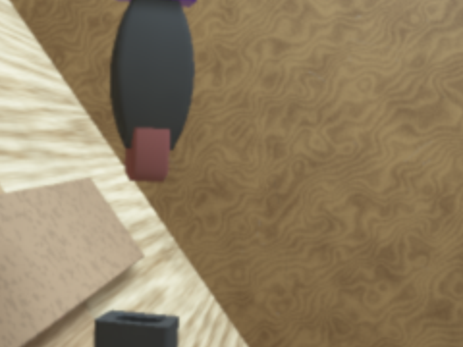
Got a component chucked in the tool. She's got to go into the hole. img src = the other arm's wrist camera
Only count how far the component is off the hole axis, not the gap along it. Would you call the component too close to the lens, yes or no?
No
